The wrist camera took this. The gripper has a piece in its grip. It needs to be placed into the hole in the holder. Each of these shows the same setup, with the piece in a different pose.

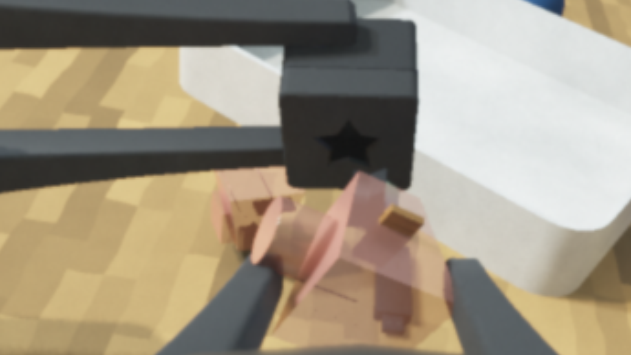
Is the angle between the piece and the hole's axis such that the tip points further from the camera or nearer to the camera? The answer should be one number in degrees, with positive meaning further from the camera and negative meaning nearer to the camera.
5
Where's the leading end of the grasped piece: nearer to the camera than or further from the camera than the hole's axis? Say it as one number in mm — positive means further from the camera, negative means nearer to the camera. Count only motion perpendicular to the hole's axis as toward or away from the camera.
-1

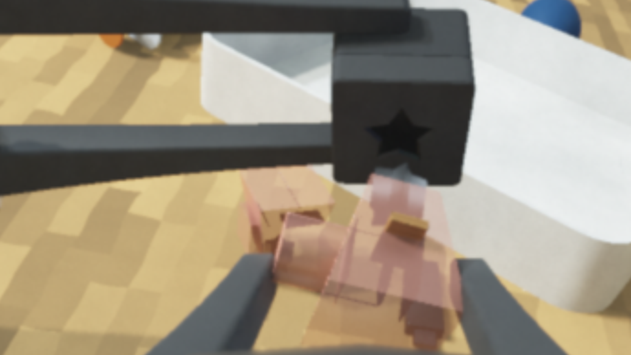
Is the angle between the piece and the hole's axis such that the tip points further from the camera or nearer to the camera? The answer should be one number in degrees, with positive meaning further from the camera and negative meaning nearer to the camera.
-6
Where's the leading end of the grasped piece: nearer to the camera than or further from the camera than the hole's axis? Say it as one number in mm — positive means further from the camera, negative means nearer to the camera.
2
